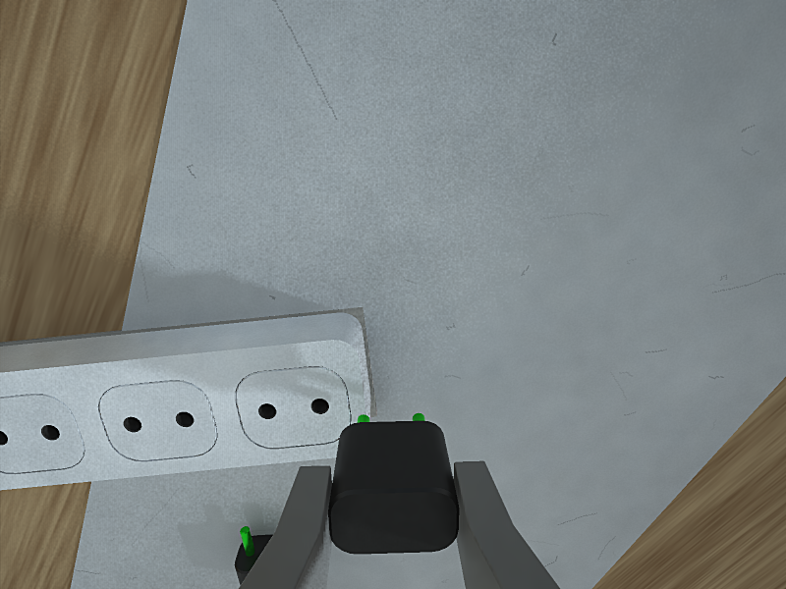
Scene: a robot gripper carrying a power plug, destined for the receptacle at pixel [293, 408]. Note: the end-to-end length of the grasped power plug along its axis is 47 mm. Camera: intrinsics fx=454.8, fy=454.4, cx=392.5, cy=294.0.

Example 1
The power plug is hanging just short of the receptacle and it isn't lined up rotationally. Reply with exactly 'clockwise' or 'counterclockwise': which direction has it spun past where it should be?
clockwise
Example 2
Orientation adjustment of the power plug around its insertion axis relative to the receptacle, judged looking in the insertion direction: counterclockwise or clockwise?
counterclockwise
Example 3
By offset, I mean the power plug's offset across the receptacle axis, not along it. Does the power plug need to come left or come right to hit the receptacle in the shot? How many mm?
Left, 34.3 mm
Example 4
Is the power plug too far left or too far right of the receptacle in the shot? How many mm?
Right, 34.3 mm
